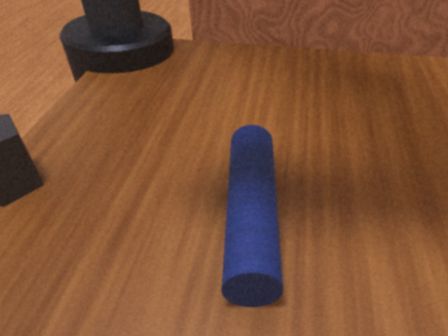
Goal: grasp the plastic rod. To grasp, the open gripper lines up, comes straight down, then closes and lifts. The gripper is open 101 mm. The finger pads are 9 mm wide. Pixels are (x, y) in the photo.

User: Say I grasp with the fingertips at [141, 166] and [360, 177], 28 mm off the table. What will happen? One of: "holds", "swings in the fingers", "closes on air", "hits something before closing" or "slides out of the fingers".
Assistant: closes on air
